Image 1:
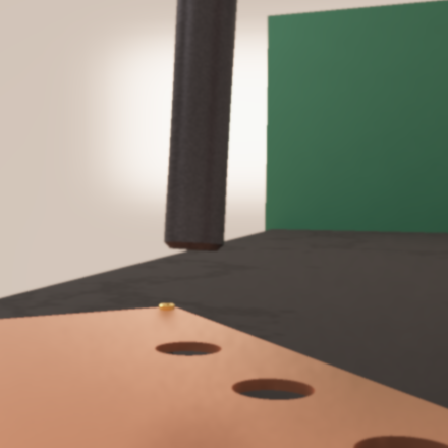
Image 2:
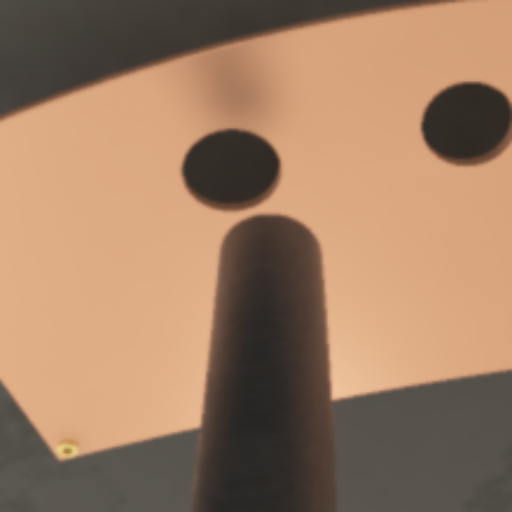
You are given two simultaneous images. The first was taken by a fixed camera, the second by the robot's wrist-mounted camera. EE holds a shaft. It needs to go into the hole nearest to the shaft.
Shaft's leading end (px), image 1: (193, 250)
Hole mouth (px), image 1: (188, 348)
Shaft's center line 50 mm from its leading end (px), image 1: (202, 88)
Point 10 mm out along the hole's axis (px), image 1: (188, 317)
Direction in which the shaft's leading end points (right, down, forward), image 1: [-0.05, 1.00, 0.02]
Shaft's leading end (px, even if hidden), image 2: (271, 251)
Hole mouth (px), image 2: (231, 171)
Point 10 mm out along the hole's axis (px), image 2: (235, 194)
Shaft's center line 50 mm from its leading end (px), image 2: (266, 439)
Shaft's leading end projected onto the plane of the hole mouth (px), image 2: (255, 168)
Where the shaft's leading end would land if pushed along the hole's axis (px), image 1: (193, 351)

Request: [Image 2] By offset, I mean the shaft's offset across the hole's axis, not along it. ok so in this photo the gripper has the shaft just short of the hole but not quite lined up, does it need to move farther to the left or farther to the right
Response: farther to the left

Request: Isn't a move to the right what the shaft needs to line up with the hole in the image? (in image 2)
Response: No

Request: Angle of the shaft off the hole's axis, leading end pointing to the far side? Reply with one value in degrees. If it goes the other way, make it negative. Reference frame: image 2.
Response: 5

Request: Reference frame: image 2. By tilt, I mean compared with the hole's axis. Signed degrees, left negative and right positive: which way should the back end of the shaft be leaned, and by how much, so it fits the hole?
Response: +6°

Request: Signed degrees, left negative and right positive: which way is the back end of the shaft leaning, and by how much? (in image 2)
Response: -6°

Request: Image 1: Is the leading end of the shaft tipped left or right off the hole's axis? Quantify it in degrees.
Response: Left, 3°

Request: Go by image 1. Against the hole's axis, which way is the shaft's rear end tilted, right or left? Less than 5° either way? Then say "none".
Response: none

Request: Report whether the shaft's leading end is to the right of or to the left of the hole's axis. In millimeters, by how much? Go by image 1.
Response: Right, 1.6 mm
